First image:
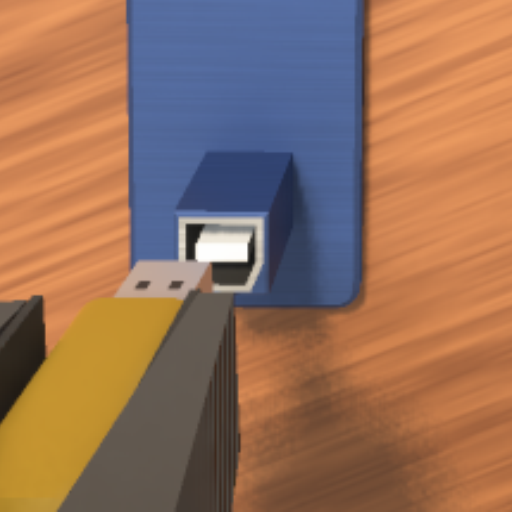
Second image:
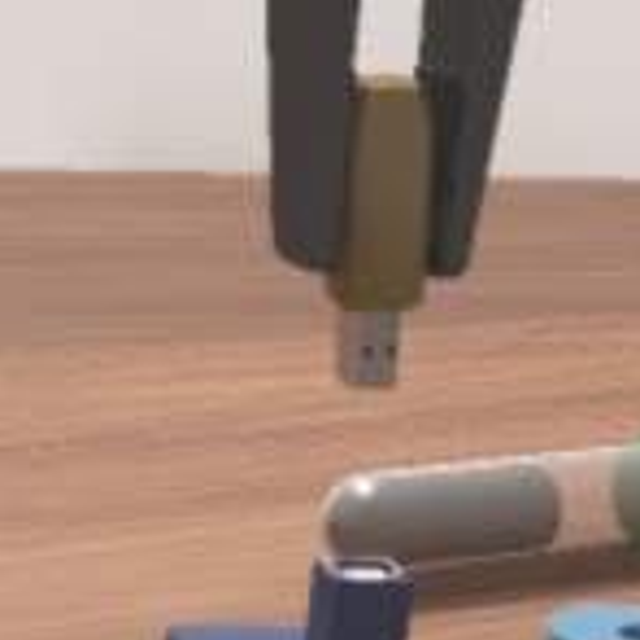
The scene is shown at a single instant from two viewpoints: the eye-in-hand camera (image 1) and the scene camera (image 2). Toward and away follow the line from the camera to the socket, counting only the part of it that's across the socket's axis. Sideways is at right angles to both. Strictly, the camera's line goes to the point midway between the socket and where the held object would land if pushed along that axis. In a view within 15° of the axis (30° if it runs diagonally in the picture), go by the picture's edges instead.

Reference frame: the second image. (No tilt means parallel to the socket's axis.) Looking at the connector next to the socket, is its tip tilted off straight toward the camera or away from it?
Its tip is tilted off away from the camera.

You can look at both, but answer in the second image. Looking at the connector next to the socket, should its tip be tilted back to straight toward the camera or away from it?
Its tip should be tilted back toward the camera.

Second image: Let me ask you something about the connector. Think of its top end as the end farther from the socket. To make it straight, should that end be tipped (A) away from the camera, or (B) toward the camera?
A

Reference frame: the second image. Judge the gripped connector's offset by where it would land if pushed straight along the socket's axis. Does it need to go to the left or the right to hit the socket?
right

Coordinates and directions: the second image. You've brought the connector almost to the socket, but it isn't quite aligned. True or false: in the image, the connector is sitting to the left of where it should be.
True

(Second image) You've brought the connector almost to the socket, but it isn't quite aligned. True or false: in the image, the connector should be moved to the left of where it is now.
False

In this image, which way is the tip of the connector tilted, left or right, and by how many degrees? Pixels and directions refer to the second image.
Right, 3 degrees

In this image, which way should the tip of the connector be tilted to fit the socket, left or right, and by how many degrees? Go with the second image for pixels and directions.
Left, 3 degrees

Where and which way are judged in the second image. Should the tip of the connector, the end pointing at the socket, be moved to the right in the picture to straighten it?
No

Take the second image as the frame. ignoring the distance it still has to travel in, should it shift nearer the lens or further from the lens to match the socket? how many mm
nearer the lens, 6.4 mm

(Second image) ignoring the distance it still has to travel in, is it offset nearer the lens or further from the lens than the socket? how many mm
further from the lens, 6.4 mm

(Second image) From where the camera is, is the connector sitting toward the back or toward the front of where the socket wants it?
back
